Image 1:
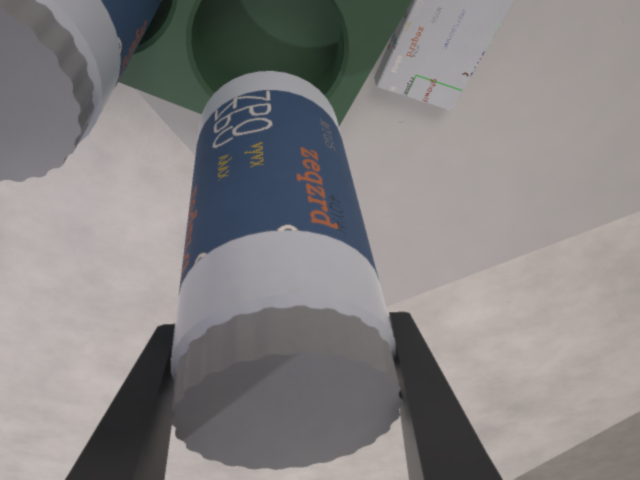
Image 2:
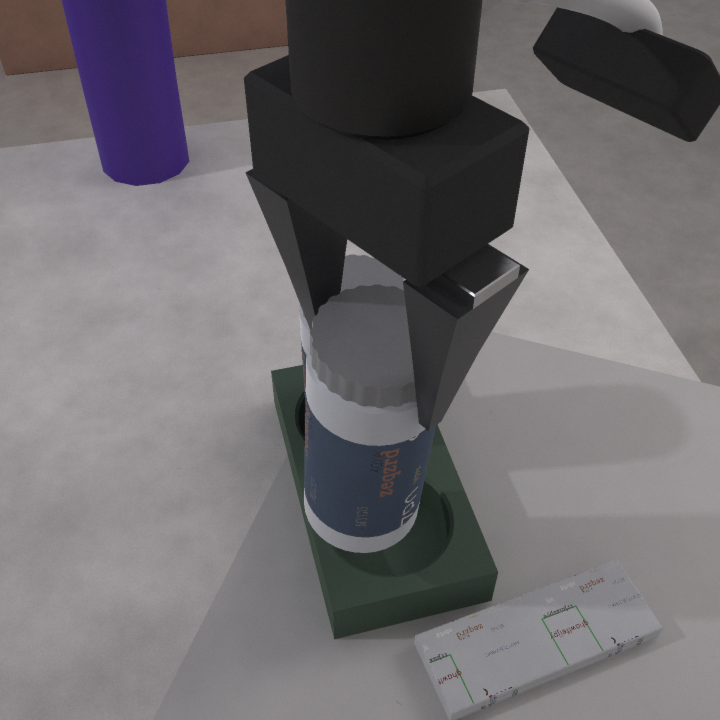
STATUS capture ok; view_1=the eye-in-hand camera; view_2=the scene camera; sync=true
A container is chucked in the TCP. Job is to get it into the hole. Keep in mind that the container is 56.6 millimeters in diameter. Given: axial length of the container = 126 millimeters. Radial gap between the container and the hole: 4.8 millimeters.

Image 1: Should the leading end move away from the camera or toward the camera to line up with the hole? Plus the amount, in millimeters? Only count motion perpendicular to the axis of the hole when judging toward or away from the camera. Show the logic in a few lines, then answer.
Image 1: leading end at [269, 134], hole at [268, 51]
Image 2: leading end at [361, 503], hole at [388, 518]
Let g be the gap along the axis, d the offset away from image 1's camera, and s the offset to the right in image 1
s ≈ 3.2 mm
In image 1 it looks 31.8 mm out along the axis: 0.4 g + 0.92 d - 0.02 s = 31.8
In image 2 it looks 6.7 mm out along the axis: 0.54 g - 0.5 d - 0.68 s = 6.7
Solving: g = 34.6 mm, d = 19.6 mm
Final answer: toward, 19.6 mm
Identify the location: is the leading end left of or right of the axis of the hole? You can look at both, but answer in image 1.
right
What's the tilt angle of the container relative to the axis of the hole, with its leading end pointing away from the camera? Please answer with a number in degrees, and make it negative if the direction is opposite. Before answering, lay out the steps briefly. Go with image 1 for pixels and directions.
Leading end at [269, 134]
50 mm back along its center line: [275, 212]
If it were straight, that would be at [264, 213]
The difference has a component of 2.0 px toward the camera
At about 2.24 px/mm, that's 2.0 / 2.24 = 0.9 mm
Its tail end leans asin(0.9 / 50) = 1° that way, so its leading end points away from the camera
Final answer: 1
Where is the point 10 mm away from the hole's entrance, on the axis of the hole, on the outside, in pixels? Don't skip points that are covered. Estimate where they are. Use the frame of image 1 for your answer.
[267, 61]
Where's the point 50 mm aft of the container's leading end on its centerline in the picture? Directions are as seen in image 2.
[367, 445]
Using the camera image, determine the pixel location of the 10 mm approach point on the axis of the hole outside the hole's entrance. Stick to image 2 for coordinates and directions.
[389, 508]
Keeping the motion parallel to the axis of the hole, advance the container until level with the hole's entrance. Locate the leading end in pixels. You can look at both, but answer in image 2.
[360, 540]
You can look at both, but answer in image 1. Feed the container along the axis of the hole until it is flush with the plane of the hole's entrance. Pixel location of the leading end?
[272, 94]
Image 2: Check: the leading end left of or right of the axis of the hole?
left
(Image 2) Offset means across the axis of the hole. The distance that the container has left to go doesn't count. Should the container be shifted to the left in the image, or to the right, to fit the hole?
It should be shifted to the right.
